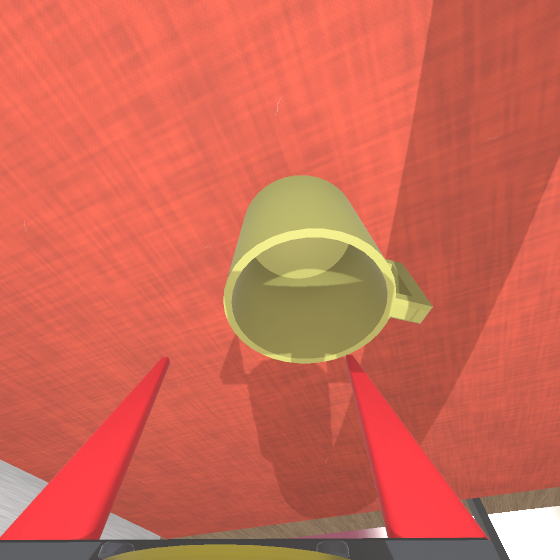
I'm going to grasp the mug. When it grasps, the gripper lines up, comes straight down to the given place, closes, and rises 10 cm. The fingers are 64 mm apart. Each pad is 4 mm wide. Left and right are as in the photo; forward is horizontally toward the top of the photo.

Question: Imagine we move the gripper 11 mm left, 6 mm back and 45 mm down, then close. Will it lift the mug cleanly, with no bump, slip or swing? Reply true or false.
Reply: true

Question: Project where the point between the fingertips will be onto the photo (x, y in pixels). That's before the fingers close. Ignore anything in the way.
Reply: (241, 295)

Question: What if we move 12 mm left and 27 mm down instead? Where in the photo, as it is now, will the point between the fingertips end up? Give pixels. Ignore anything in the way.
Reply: (233, 310)

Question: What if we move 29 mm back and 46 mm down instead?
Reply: (265, 326)

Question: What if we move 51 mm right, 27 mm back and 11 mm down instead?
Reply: (375, 378)

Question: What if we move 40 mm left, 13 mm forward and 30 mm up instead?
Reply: (83, 420)

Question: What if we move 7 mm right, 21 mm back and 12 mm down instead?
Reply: (277, 369)

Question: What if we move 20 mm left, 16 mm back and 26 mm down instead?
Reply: (219, 337)

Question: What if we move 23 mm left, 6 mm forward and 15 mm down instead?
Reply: (199, 319)

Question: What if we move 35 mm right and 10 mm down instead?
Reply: (347, 338)
